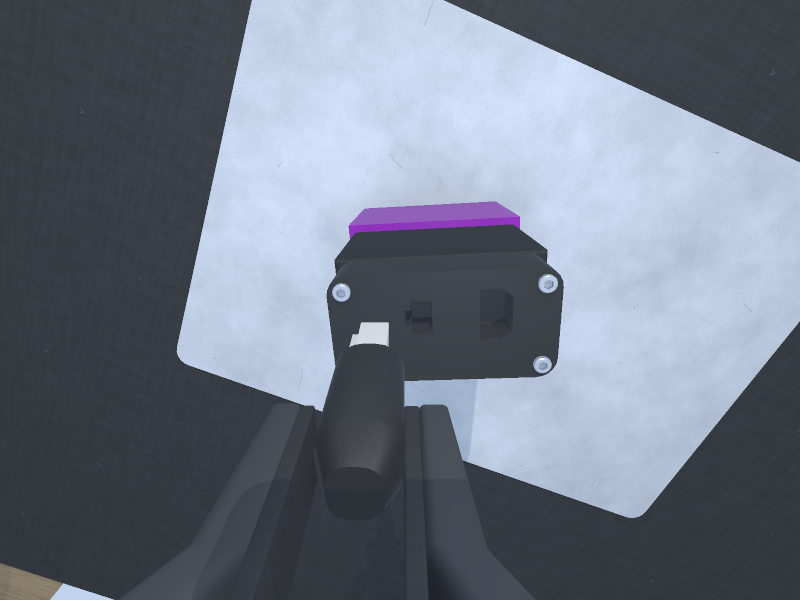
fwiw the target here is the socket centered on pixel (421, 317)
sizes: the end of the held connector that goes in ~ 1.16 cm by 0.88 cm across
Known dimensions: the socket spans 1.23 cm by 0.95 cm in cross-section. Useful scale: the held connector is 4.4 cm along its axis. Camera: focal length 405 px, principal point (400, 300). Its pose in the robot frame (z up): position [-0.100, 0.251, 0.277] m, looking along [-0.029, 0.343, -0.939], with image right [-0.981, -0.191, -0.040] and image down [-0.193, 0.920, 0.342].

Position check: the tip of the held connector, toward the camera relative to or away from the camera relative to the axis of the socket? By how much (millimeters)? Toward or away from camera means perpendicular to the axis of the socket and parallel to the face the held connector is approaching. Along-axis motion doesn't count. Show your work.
Leading end at (375, 343), socket at (421, 317)
Gap along the axis ≈ 40.0 mm
Pushed straight in, it lands at (386, 290)
Its miss has a component of 23.6 px toward the camera
Scale that way ≈ 2.74 px/mm
Offset = 23.6 / 2.74 = 8.6 mm
Final answer: toward, 8.6 mm

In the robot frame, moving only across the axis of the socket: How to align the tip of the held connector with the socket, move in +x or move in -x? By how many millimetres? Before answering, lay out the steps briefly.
Move right ≈ 12.5 mm, along [-0.99, -0.12, 0.00]
Move away from the camera ≈ 8.6 mm, along [-0.12, 0.99, 0.00]
x: 12.5 × -0.99 + 8.6 × -0.12 = -13.4 mm
Final answer: -x, 13.4 mm

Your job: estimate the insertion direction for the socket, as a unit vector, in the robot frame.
[0.00, 0.00, -1.00]

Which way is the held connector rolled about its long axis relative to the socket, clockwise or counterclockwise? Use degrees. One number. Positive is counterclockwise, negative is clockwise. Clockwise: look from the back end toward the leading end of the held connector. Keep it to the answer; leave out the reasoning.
-3

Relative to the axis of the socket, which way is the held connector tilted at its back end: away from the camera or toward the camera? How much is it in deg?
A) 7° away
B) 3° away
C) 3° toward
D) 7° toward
B

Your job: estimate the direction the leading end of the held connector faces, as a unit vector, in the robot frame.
[0.04, -0.05, -1.00]
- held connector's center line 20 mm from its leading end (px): (368, 392)
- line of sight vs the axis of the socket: 22°
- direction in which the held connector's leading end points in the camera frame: [0.01, -0.39, 0.92]
